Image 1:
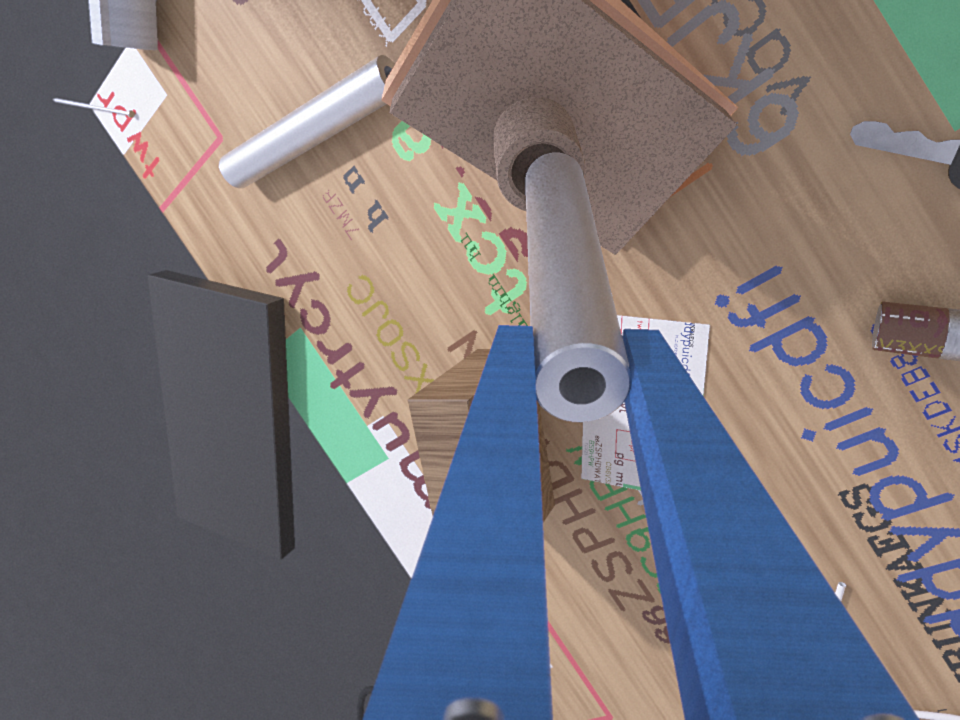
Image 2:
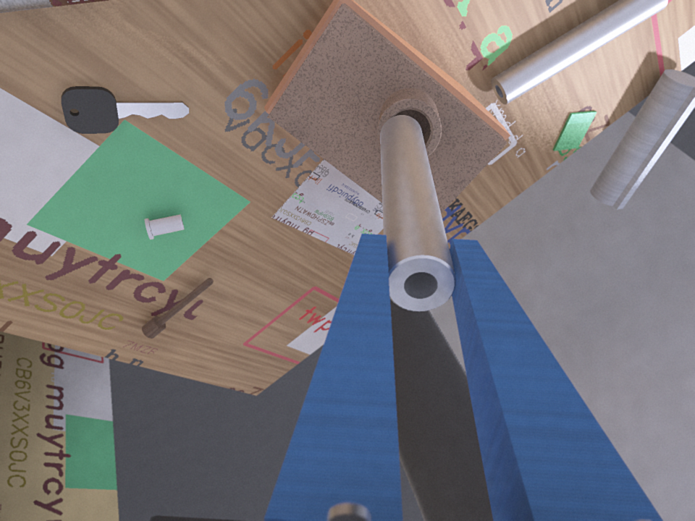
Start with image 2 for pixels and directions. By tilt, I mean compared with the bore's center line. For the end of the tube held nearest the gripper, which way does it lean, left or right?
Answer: right

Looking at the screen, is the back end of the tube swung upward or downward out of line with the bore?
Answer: downward

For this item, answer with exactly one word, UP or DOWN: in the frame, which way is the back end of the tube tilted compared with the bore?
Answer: DOWN

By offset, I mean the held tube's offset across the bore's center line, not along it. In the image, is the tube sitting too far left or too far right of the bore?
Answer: Left
